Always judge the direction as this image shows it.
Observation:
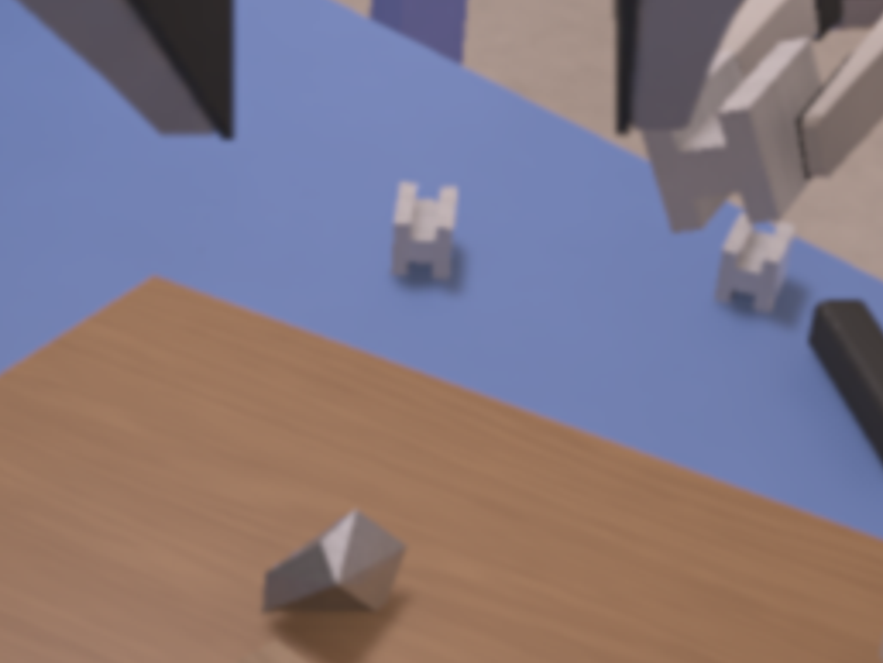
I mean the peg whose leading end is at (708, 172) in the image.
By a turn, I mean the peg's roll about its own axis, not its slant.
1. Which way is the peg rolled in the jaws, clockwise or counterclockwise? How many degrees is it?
7° counterclockwise

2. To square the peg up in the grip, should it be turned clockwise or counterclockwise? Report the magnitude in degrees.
7° clockwise
